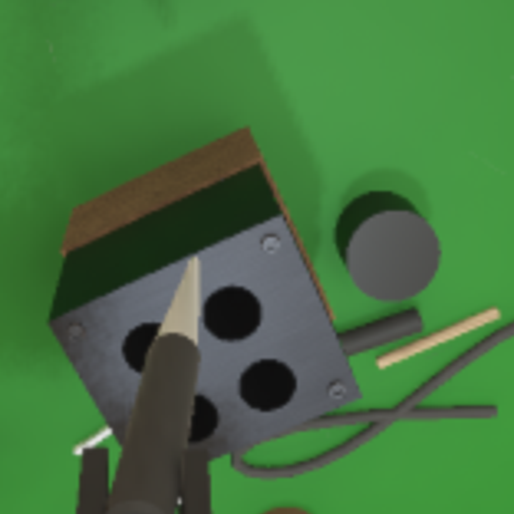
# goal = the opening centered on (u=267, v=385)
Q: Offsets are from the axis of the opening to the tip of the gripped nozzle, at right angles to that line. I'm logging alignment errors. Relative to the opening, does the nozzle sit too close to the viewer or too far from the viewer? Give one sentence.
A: It sits too close to the viewer.
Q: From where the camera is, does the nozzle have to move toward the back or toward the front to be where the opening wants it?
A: back
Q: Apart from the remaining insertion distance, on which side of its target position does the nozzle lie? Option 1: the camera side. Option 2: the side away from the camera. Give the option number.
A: 1
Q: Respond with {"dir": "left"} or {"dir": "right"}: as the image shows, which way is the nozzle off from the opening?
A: {"dir": "left"}
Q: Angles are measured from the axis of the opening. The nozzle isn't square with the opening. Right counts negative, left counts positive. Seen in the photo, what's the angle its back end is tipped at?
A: 6°
